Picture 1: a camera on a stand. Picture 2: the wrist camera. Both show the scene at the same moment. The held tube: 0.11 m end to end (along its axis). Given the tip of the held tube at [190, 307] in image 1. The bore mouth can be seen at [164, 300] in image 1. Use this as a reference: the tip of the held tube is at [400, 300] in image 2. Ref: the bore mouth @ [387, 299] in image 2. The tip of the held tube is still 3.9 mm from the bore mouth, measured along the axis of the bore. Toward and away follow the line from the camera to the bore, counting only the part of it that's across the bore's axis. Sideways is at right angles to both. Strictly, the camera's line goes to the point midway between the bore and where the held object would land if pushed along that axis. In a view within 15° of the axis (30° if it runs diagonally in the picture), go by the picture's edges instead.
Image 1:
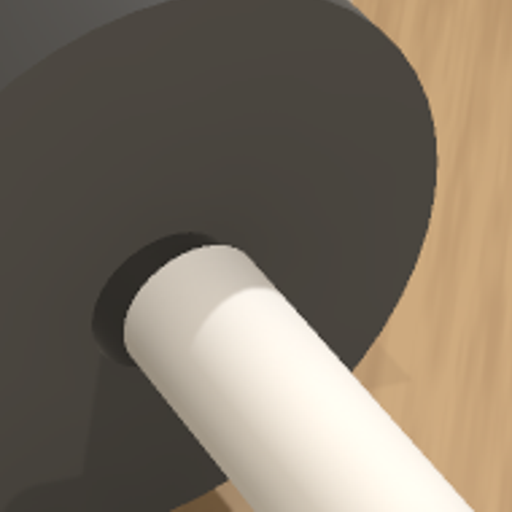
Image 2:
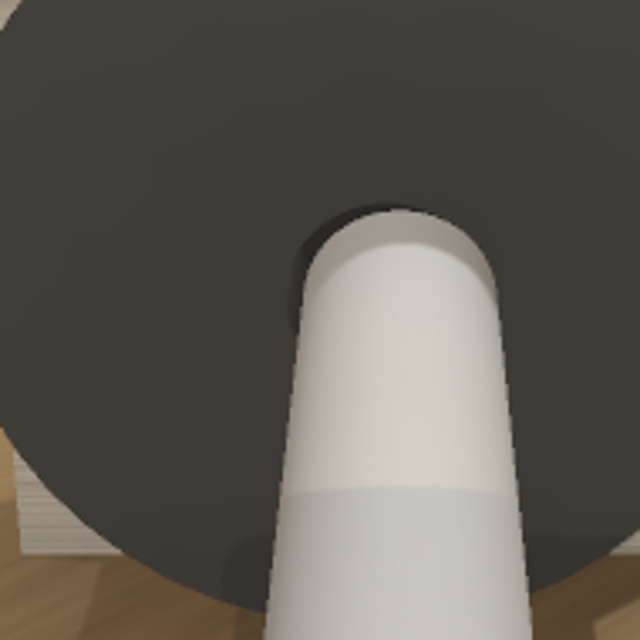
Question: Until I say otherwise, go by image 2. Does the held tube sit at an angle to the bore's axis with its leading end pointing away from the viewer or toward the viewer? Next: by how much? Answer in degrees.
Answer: 1 degree toward
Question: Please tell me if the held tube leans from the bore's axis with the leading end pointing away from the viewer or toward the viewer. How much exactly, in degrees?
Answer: 1 degree toward
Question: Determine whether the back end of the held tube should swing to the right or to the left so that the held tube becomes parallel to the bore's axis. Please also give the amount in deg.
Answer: 1 degree left
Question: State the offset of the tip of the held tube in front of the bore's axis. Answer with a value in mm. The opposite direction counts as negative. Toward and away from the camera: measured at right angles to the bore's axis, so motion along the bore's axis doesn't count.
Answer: 1.5
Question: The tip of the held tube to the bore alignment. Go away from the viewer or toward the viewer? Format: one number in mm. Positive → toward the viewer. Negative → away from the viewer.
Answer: -1.5
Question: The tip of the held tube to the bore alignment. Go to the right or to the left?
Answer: Left
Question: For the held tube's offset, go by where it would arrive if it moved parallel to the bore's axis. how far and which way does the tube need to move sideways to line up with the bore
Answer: 1.4 mm left
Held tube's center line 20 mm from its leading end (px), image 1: [274, 406]
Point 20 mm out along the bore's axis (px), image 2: [381, 375]
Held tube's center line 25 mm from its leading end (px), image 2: [399, 406]
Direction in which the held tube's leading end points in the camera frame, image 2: [-0.02, -0.38, 0.93]
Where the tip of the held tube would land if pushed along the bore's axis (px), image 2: [401, 287]
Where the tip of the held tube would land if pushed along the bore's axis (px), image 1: [175, 289]
